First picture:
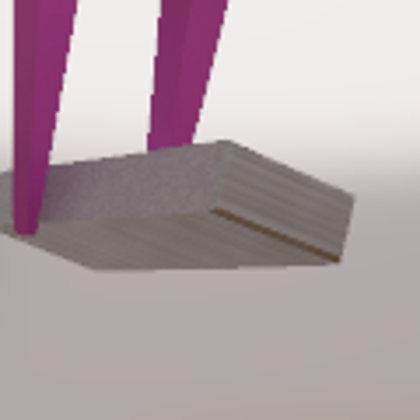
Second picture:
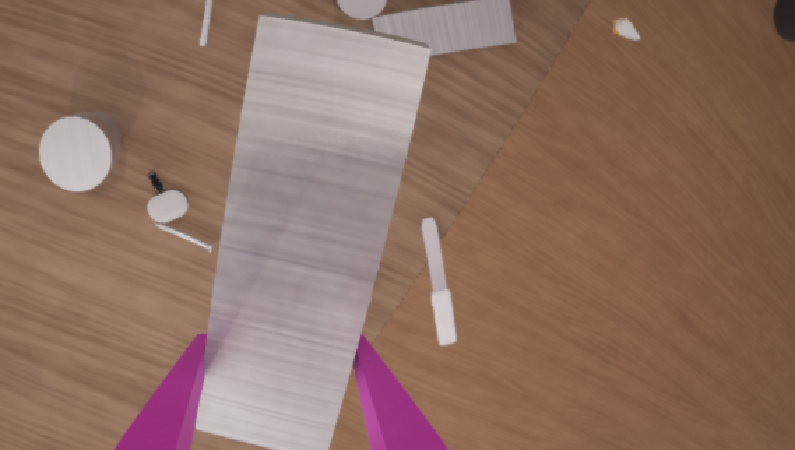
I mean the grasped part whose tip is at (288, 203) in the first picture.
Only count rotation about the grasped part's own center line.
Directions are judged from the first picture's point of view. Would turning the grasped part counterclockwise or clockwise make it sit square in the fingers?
counterclockwise
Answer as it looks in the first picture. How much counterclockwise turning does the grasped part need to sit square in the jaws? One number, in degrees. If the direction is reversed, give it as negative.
10
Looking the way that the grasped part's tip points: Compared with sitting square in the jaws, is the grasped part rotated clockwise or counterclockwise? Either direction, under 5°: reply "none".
counterclockwise
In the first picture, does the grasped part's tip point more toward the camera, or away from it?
toward
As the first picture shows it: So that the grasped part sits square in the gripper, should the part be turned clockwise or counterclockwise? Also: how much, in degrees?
counterclockwise, 10°
